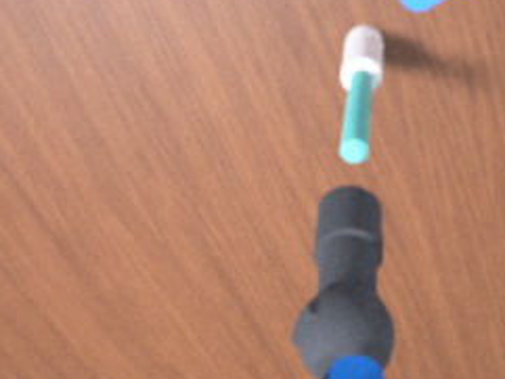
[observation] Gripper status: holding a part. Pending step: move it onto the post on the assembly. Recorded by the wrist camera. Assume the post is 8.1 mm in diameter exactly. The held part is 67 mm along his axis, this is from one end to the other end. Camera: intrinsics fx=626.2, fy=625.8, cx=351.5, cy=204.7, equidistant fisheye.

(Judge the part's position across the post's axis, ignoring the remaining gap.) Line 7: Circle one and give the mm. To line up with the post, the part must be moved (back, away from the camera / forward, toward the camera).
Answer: Back, away from the camera, 4.7 mm
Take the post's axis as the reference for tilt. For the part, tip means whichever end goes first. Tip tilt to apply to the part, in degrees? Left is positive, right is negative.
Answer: -2°
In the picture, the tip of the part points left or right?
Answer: left
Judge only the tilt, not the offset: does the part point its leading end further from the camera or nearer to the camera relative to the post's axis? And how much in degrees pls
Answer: 0 degrees
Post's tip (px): [354, 154]
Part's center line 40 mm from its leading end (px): [346, 335]
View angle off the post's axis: 32 degrees
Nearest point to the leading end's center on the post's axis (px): [347, 225]
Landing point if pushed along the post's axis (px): [356, 140]
